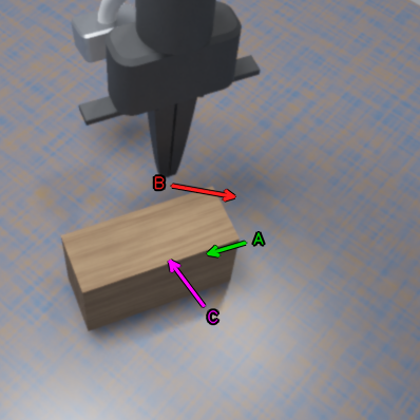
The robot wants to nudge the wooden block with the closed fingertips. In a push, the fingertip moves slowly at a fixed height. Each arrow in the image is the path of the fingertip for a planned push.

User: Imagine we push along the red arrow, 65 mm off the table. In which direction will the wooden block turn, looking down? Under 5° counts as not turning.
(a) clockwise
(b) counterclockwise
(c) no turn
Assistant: a
